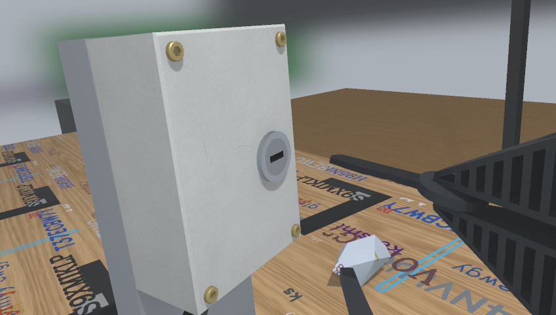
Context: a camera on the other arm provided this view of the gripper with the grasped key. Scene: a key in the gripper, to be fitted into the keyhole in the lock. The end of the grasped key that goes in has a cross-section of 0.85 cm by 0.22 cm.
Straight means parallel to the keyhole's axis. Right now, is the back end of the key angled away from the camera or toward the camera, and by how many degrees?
Away from the camera, 17.9 degrees

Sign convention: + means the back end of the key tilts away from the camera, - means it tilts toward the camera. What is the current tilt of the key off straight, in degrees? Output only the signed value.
+17.9

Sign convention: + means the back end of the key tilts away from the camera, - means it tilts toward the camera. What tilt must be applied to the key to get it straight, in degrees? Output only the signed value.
-17.9

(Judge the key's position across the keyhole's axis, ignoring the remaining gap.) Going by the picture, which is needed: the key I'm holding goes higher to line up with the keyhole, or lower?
lower

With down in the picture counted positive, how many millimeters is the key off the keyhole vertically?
-1.5 mm

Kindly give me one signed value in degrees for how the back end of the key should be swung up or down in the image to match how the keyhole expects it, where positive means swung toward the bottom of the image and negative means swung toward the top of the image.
-7.8°

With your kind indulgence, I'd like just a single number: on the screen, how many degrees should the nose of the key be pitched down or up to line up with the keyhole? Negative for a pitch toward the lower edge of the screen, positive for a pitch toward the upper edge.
-7.8°
